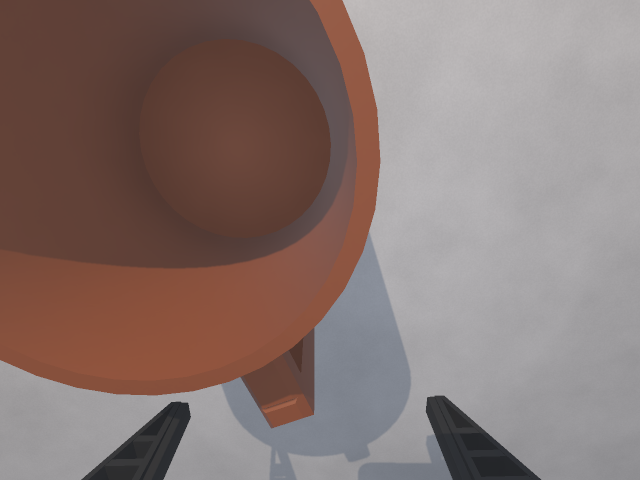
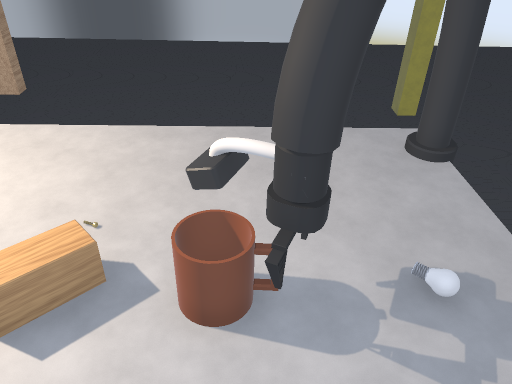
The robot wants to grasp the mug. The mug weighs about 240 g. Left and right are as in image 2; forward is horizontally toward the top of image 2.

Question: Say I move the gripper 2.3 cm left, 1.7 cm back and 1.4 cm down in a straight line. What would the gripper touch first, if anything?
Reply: Nothing
